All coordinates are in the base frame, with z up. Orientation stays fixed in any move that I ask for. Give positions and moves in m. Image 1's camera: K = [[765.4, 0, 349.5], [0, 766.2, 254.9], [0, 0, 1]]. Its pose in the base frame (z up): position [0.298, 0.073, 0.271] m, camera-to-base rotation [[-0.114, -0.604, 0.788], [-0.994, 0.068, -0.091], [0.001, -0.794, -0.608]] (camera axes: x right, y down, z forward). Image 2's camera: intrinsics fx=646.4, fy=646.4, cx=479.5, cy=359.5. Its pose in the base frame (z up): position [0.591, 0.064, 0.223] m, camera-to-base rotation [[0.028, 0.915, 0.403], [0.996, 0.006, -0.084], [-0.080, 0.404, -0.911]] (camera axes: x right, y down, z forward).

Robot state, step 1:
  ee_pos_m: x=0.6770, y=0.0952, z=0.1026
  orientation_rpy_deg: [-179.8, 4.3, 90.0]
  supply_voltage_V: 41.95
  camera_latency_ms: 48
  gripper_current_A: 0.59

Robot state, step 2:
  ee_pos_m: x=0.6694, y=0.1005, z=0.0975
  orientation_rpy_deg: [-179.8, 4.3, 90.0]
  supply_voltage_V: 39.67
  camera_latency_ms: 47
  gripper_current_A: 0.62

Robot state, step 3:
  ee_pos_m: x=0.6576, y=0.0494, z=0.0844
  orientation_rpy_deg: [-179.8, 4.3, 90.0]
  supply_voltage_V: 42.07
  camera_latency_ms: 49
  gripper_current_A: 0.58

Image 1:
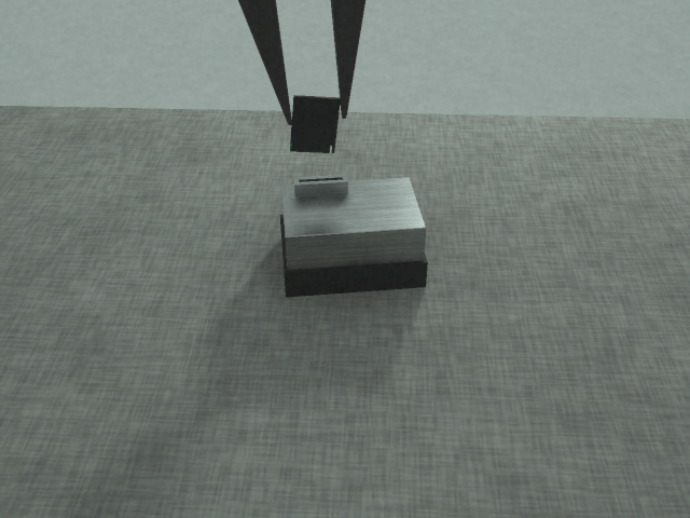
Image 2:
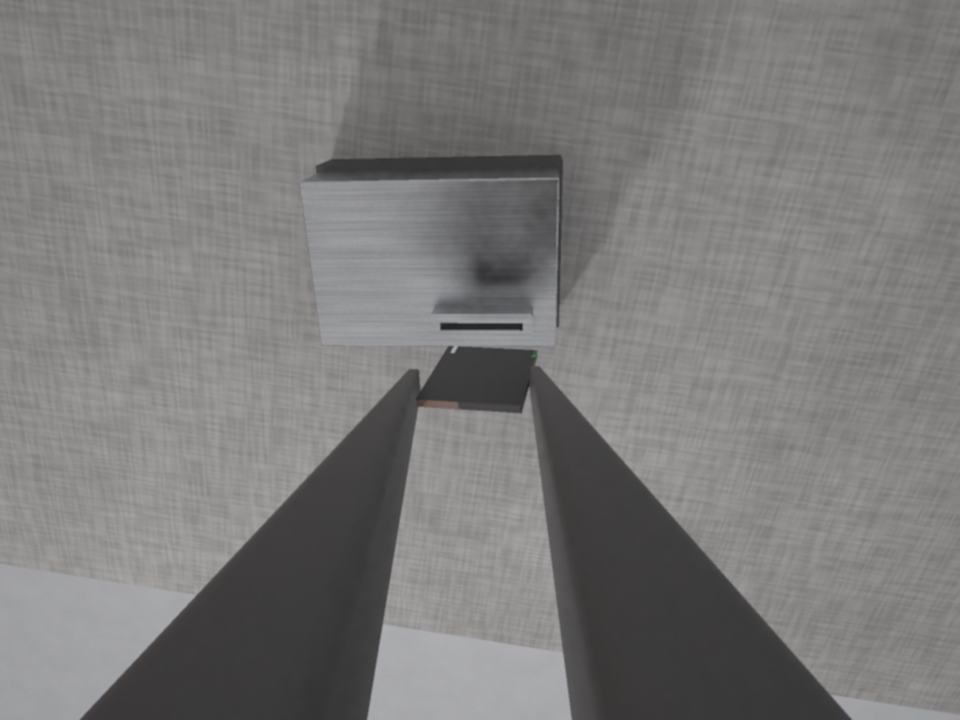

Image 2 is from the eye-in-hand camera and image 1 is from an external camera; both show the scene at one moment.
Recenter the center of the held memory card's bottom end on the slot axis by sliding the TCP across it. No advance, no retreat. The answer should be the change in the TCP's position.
x=-0.0001, y=-0.0044, z=0.0000
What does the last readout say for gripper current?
0.58 A
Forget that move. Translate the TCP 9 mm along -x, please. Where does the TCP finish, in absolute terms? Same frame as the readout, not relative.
x=0.6486, y=0.0494, z=0.0844
